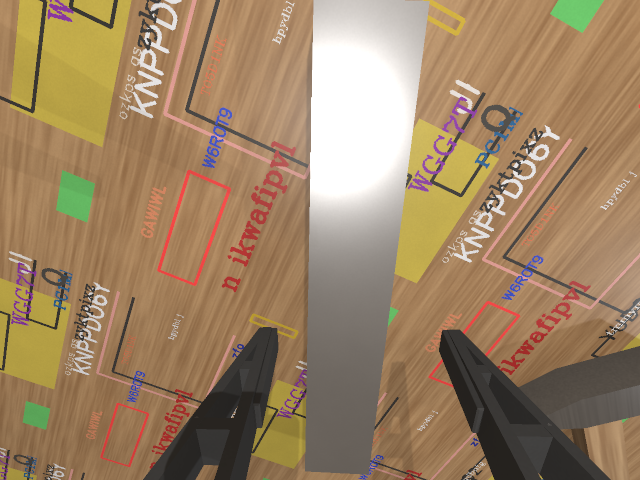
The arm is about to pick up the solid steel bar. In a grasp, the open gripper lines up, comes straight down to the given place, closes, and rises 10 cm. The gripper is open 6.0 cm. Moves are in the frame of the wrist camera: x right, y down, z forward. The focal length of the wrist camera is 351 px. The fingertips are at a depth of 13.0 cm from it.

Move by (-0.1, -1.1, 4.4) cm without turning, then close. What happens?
It's held firmly, and lifts cleanly.

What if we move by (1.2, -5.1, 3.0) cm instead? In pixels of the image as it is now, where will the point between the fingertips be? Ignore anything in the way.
(378, 209)

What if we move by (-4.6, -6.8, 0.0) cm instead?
(235, 157)
